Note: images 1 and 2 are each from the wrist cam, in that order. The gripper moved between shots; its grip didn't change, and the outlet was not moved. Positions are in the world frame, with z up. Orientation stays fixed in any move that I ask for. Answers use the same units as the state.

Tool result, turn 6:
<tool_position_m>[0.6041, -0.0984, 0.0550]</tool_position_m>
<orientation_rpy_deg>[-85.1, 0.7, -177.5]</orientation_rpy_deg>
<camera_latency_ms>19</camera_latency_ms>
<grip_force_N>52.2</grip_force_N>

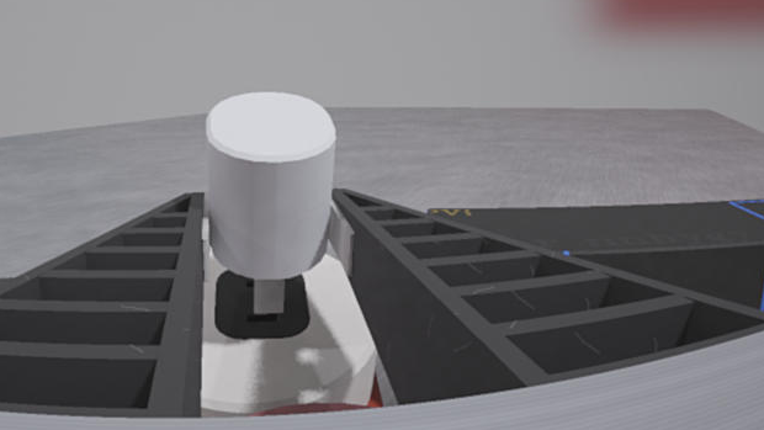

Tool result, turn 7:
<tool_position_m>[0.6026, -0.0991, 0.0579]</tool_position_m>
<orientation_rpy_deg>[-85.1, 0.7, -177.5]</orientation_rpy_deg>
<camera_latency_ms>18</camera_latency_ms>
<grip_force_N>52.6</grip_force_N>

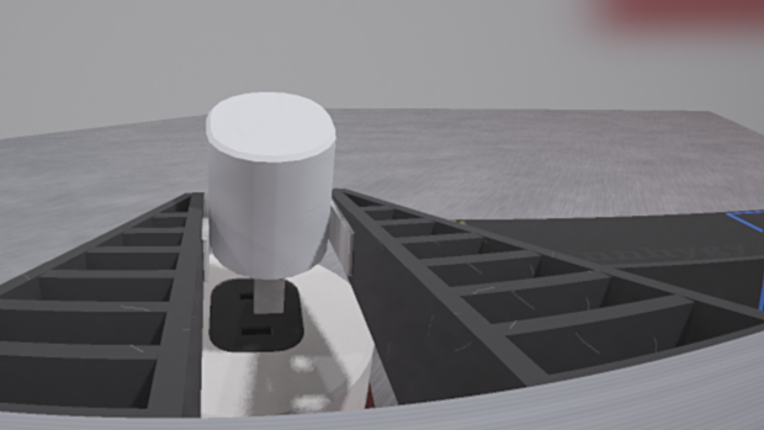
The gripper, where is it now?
[0.6026, -0.0991, 0.0579]
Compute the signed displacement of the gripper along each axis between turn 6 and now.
[-0.0015, -0.0007, 0.0029]
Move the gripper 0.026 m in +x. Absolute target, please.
[0.6286, -0.0991, 0.0579]
